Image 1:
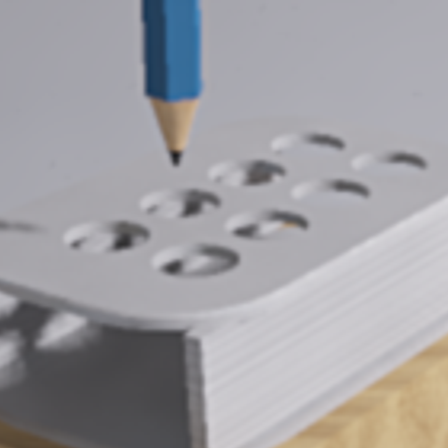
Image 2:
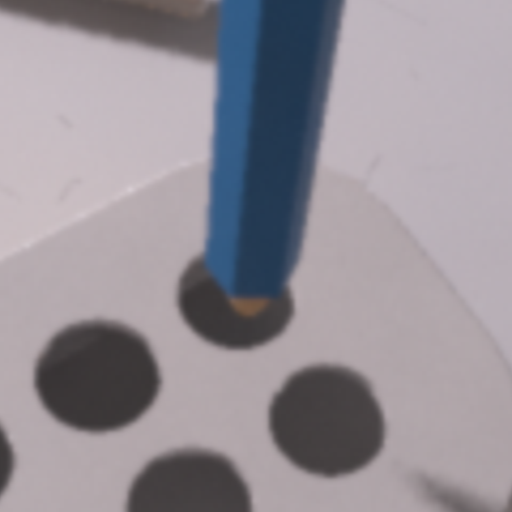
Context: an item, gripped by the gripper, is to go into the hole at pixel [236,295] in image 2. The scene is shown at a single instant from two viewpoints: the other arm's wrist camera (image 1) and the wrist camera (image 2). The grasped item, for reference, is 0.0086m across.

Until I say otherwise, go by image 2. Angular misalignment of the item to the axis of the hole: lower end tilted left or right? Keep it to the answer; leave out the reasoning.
right

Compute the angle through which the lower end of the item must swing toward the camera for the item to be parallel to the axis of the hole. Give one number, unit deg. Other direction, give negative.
-1

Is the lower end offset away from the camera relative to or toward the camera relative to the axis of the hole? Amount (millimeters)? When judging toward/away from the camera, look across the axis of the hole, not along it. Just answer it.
7.9 mm toward
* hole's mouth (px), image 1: (196, 260)
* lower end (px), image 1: (176, 165)
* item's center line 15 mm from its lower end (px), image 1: (172, 64)
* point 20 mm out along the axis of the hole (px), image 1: (188, 127)
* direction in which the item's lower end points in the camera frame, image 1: [-0.07, 0.88, 0.47]
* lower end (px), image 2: (246, 316)
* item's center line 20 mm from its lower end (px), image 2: (258, 210)
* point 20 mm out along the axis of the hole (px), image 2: (253, 202)
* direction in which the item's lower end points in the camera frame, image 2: [-0.18, 0.46, 0.87]
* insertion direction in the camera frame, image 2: [-0.21, 0.44, 0.87]
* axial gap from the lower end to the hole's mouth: 11.8 mm
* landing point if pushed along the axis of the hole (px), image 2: (236, 365)
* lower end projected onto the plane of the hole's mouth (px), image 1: (181, 240)

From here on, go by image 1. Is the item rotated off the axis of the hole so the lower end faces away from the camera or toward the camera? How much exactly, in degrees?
1 degree away

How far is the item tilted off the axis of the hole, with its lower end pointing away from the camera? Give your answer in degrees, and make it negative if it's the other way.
1
